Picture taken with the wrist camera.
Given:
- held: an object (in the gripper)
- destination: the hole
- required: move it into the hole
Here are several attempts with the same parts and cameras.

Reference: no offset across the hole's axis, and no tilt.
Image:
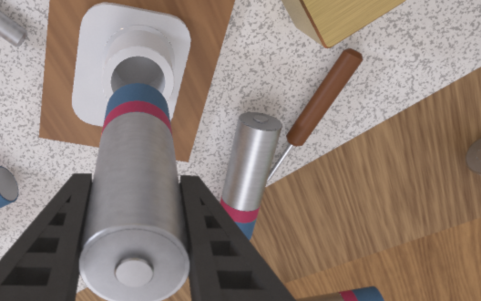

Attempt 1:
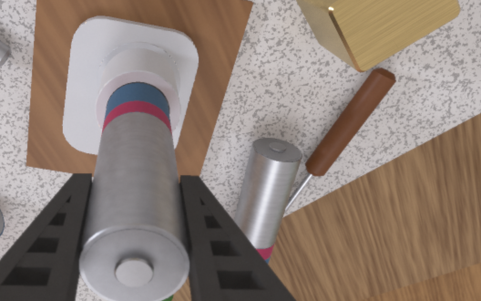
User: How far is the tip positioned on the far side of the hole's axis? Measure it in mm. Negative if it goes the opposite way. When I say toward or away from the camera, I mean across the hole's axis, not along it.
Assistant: 0
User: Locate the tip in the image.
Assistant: (137, 112)
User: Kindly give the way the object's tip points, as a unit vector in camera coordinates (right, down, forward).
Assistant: [0.00, -0.48, 0.88]

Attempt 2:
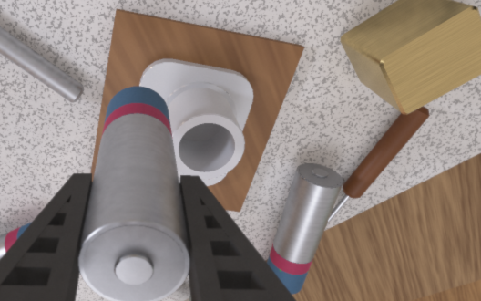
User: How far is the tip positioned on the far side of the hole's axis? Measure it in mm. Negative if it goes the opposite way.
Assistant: -23
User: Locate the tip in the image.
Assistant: (137, 115)
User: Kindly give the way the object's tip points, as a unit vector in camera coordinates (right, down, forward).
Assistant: [0.00, -0.46, 0.89]

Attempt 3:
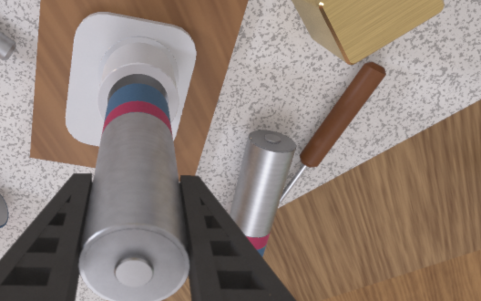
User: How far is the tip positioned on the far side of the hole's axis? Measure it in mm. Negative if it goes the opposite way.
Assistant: 0
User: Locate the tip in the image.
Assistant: (137, 112)
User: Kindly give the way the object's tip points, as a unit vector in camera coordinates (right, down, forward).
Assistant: [0.00, -0.48, 0.88]

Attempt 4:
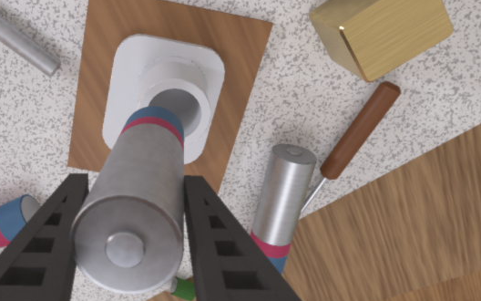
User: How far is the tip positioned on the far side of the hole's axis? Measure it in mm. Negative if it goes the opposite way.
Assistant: -1
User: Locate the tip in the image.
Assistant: (153, 135)
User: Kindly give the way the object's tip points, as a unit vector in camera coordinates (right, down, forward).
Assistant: [0.10, -0.31, 0.95]

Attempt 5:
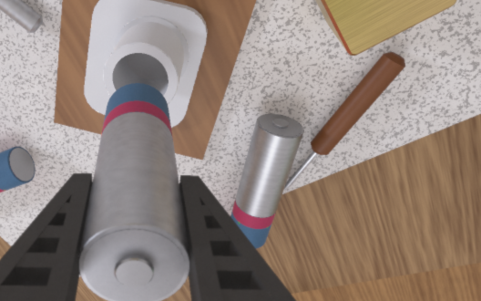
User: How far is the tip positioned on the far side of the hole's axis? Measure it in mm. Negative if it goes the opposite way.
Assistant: +1
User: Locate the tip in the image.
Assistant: (137, 112)
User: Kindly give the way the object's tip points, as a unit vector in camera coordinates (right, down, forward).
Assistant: [0.00, -0.48, 0.88]

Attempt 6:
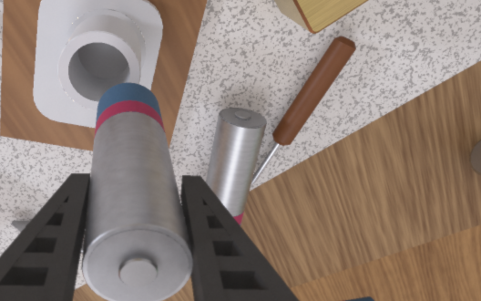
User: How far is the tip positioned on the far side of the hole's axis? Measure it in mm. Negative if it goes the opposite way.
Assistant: +8
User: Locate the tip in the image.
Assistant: (128, 111)
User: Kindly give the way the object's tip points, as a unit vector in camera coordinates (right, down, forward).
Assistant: [-0.05, -0.49, 0.87]

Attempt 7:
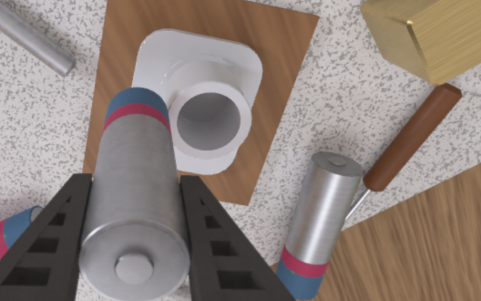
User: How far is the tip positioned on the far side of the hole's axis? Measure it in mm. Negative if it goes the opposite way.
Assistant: -5
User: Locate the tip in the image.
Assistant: (137, 116)
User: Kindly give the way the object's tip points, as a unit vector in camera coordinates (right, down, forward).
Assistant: [0.00, -0.45, 0.89]
